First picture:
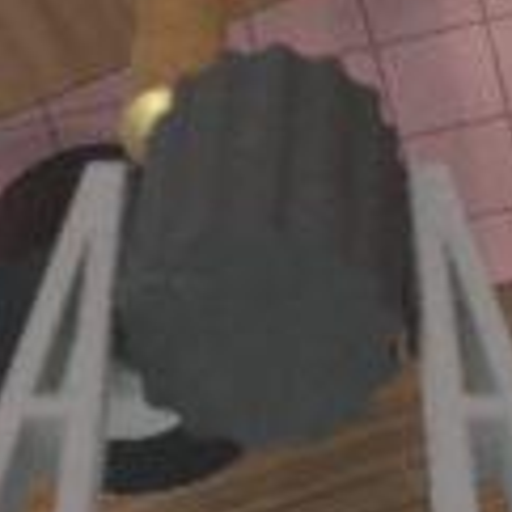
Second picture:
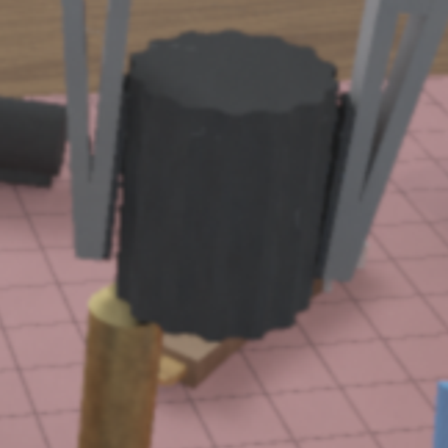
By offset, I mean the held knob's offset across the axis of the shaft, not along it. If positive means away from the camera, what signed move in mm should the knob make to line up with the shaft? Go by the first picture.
+1 mm

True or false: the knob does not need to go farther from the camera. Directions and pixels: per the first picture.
False

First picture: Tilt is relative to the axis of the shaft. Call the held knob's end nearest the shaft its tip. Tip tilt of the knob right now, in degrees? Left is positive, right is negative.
-2°

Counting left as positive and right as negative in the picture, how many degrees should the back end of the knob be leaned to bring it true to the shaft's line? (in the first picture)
-2°

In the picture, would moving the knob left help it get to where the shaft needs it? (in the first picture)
Yes
